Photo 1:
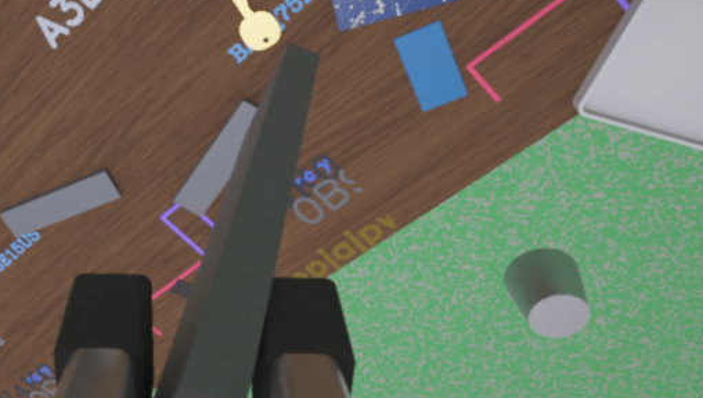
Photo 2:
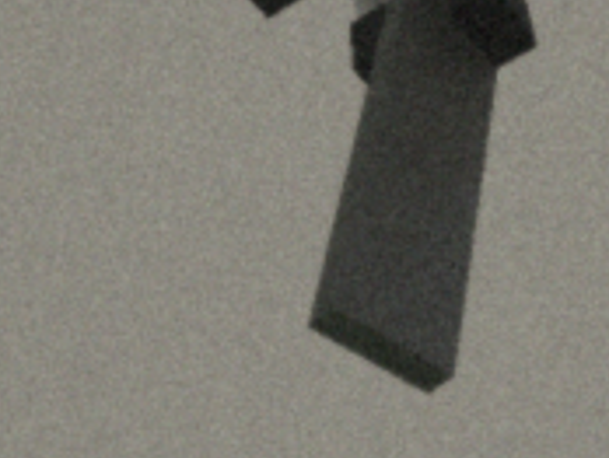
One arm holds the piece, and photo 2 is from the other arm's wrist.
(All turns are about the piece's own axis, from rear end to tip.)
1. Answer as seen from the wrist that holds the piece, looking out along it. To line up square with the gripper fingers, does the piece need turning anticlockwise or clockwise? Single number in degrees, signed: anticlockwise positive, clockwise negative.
+20

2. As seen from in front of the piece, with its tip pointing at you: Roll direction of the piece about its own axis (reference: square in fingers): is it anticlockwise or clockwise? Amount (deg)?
anticlockwise, 20°

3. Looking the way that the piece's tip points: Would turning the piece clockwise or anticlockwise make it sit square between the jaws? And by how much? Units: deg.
anticlockwise, 20°
